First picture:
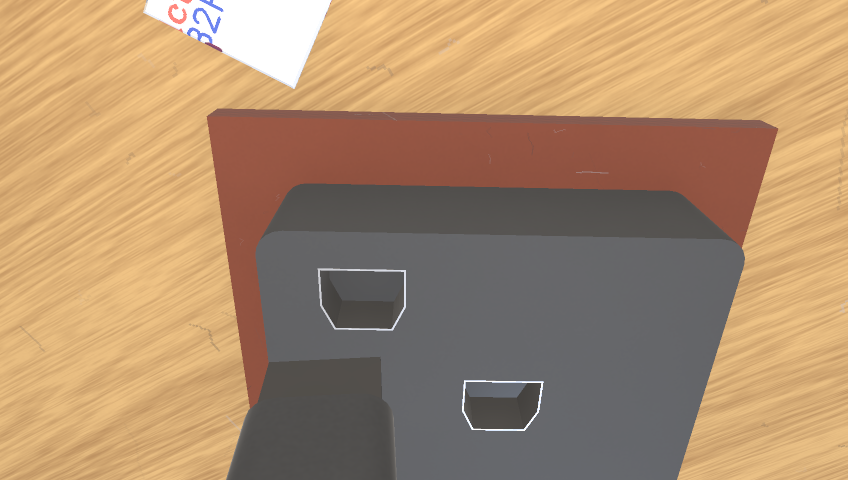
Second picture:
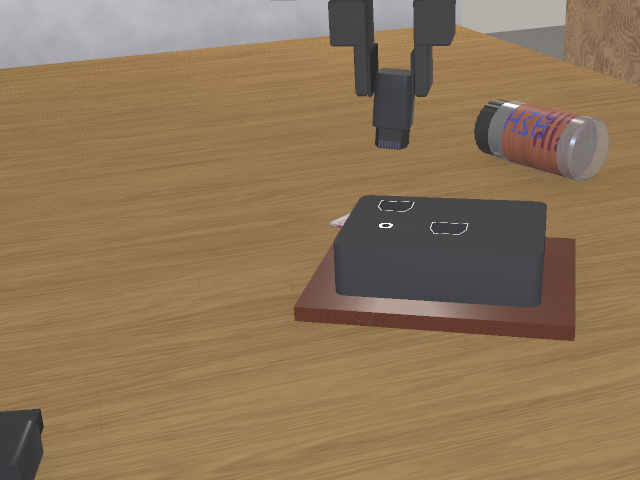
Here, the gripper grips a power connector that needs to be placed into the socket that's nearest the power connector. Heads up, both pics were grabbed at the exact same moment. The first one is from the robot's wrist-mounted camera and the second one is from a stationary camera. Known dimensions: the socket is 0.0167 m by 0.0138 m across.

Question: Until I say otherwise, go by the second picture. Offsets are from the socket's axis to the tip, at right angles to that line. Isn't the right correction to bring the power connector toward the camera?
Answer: Yes
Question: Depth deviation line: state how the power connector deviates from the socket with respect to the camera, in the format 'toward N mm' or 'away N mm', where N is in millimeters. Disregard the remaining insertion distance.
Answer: away 3 mm
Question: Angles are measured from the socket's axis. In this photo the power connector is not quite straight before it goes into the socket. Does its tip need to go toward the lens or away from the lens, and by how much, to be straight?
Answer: Away from the lens, 2°
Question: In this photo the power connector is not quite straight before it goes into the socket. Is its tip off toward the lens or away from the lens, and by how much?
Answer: Toward the lens, 2°
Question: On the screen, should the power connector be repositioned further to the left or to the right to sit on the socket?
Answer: It should be repositioned further to the right.
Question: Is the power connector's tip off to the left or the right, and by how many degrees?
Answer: The left, 5°
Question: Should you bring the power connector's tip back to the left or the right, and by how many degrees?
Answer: The right, 5°
